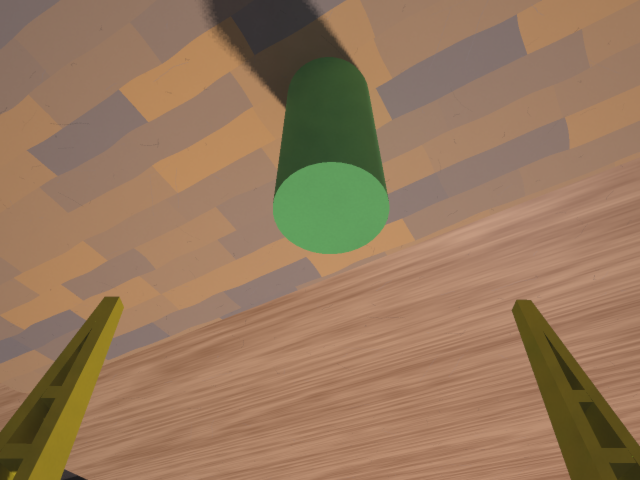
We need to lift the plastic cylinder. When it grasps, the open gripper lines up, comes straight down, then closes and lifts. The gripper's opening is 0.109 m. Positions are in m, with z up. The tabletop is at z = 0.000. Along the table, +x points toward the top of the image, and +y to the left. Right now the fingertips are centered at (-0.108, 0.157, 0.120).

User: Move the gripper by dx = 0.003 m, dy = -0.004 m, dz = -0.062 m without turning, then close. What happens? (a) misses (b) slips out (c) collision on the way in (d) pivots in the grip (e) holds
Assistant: e
